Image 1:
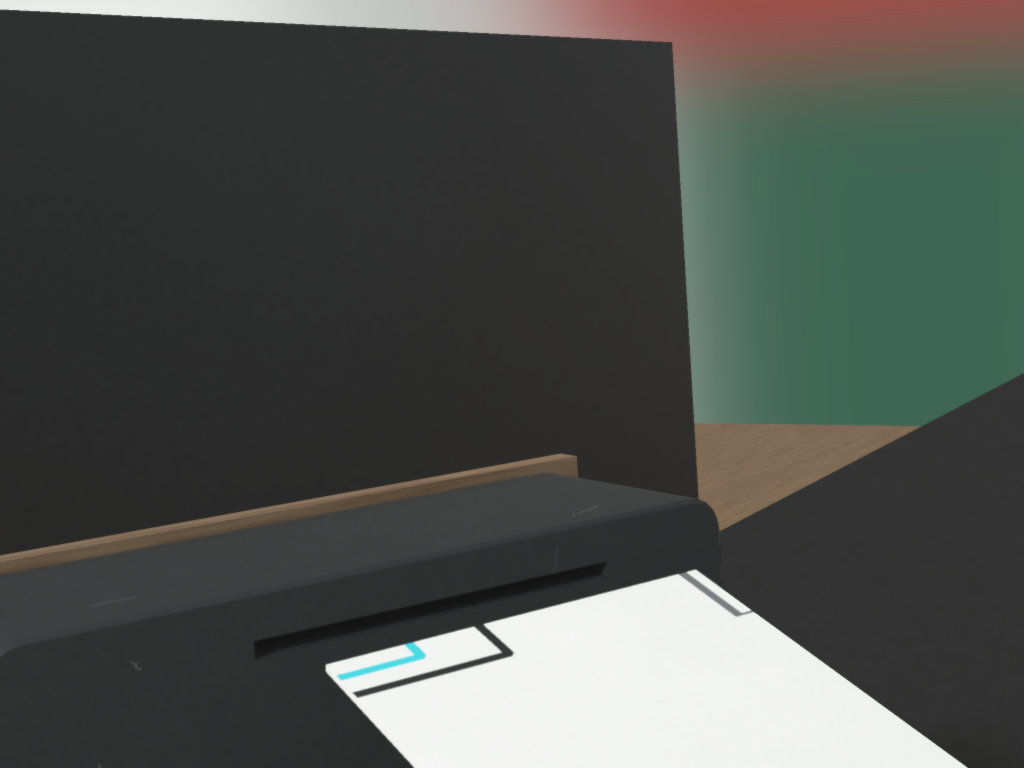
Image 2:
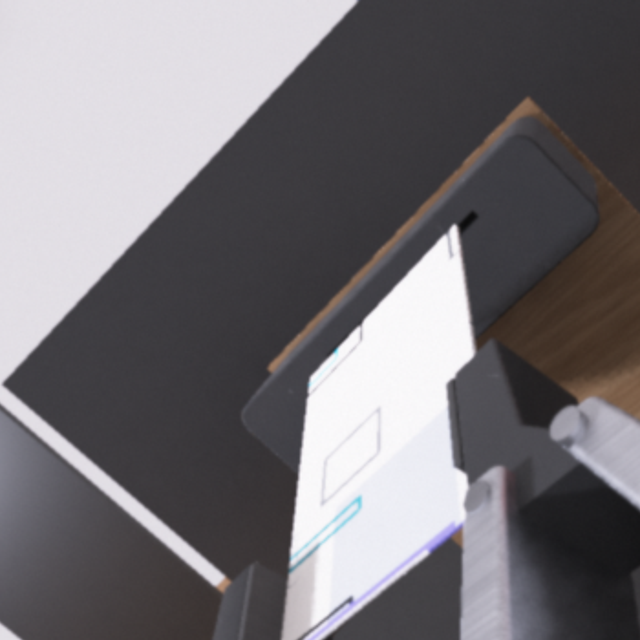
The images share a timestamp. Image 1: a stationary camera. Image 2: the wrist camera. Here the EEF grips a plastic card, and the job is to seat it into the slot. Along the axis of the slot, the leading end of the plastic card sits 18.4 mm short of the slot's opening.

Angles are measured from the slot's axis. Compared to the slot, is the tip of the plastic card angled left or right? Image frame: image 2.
Left.

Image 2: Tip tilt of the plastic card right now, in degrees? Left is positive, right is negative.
+11°

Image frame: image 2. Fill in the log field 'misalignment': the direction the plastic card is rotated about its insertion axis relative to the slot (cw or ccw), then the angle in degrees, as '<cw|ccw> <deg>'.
ccw 2

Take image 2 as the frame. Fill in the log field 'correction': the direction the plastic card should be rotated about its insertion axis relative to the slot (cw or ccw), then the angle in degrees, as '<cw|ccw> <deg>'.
cw 2

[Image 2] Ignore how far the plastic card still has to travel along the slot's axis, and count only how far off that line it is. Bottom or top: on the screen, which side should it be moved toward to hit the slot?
bottom

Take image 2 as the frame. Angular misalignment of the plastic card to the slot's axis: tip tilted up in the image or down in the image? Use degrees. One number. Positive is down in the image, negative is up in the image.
-13

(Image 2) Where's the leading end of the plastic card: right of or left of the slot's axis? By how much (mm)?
left, 1.3 mm

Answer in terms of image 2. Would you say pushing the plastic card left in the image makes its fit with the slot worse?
Yes
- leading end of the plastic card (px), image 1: (521, 616)
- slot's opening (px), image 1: (442, 607)
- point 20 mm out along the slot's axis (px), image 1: (528, 633)
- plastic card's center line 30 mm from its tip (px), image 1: (662, 739)
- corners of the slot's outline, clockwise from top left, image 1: (253, 641), (608, 561), (609, 577), (255, 659)
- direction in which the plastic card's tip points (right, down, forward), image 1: [-0.52, -0.36, 0.77]
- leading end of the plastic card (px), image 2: (379, 307)
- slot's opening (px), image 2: (398, 290)
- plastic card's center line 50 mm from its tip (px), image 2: (378, 445)
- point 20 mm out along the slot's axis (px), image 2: (383, 315)
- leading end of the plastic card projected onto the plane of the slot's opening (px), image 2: (394, 284)
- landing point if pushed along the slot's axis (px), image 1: (442, 593)

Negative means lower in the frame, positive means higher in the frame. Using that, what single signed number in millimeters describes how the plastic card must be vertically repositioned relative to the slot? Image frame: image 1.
-1.7 mm

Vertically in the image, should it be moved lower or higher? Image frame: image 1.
Lower
